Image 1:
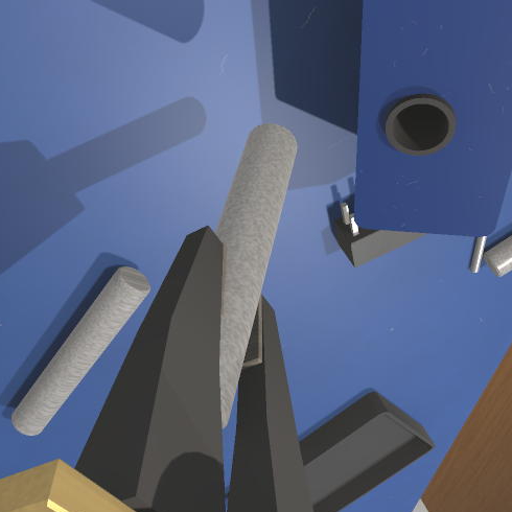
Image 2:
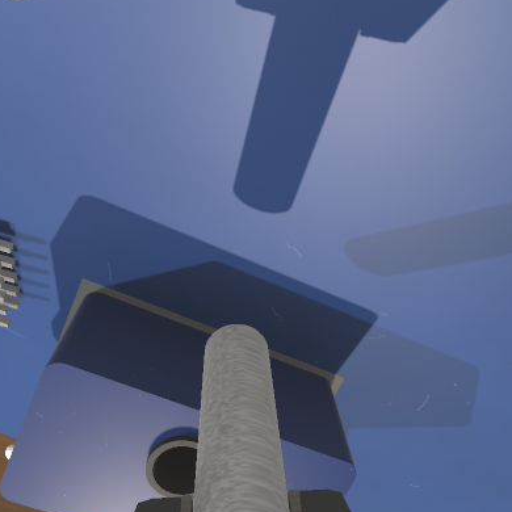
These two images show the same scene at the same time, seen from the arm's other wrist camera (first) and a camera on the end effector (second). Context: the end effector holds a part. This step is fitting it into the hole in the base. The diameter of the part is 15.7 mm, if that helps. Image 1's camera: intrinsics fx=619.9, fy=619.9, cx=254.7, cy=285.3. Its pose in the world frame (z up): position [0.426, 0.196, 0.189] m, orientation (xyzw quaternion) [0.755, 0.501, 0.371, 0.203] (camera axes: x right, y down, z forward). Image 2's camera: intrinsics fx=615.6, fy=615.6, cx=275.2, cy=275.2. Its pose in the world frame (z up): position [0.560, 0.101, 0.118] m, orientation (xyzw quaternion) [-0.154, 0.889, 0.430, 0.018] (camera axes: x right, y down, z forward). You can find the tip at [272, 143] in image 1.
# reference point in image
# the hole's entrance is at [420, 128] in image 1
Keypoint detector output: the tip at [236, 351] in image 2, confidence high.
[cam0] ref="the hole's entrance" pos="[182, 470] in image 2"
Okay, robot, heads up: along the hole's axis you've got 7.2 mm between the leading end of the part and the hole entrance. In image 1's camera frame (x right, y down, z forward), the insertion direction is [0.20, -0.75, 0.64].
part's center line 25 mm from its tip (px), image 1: [257, 195]
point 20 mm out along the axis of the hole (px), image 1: [418, 169]
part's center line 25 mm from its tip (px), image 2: [238, 406]
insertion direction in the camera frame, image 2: [-0.07, -0.36, 0.93]
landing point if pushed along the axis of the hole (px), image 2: [236, 338]
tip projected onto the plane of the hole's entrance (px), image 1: [276, 129]

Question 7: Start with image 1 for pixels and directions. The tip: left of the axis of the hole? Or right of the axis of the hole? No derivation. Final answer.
left

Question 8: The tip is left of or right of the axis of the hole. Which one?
left

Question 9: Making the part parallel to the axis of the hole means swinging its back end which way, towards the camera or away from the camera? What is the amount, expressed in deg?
0°

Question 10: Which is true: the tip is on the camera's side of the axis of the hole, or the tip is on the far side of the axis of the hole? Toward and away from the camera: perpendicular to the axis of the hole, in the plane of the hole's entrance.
far side

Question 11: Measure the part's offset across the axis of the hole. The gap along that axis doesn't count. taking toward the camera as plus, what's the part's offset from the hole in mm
-8.2 mm

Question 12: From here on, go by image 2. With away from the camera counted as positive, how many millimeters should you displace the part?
42.4 mm

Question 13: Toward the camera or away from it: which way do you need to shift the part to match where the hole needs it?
Away
